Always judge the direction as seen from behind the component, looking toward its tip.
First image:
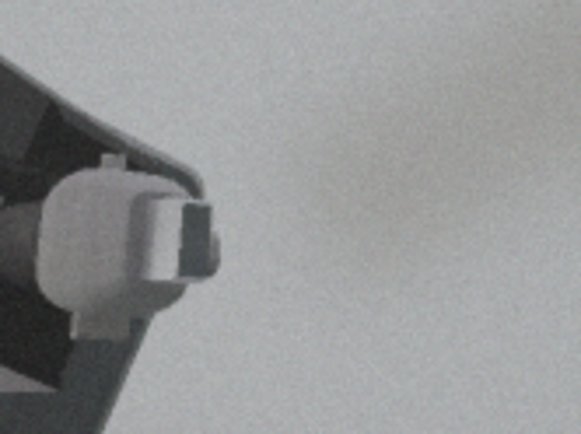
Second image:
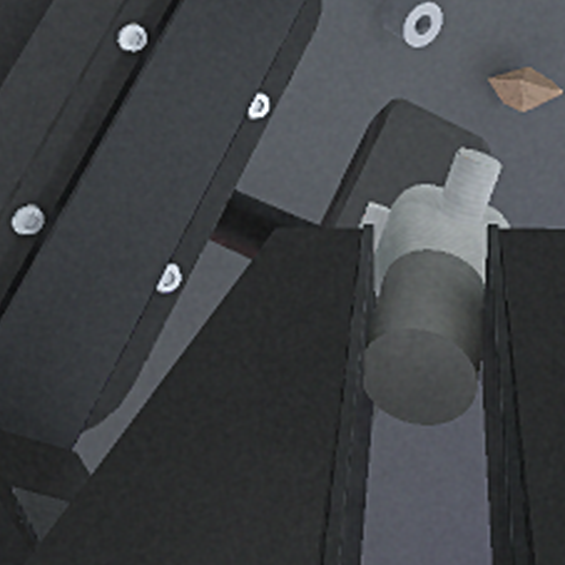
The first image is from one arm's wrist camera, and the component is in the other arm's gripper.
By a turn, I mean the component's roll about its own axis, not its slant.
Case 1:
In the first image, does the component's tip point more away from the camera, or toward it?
Toward
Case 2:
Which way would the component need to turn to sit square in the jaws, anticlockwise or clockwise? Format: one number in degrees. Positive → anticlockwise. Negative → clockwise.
18.9
